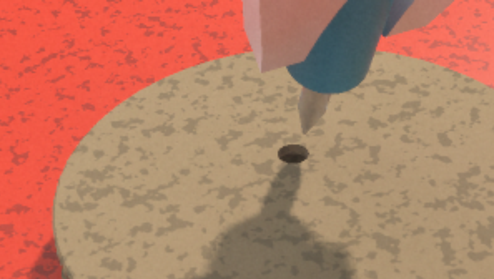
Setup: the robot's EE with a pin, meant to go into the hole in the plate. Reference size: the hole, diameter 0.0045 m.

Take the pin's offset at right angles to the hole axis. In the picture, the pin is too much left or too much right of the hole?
Too much right

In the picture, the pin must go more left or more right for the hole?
More left

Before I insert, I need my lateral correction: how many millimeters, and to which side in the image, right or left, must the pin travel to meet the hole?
2 mm, left

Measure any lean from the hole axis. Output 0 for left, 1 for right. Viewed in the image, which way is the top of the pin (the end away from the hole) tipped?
1

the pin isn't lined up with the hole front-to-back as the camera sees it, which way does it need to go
forward, toward the camera

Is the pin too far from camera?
Yes

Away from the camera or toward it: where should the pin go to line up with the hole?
Toward it

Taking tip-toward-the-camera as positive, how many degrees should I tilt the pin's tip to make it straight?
19 degrees
